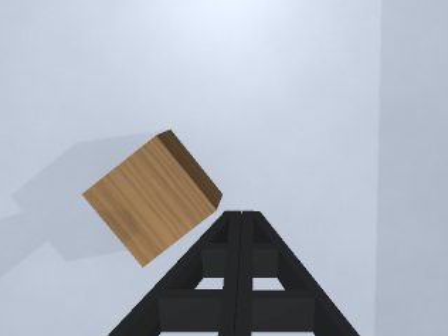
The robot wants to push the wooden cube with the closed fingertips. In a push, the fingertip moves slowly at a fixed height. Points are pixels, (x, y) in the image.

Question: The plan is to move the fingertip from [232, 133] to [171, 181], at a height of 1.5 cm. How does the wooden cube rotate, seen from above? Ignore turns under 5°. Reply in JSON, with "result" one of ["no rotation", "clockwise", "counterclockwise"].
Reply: {"result": "no rotation"}
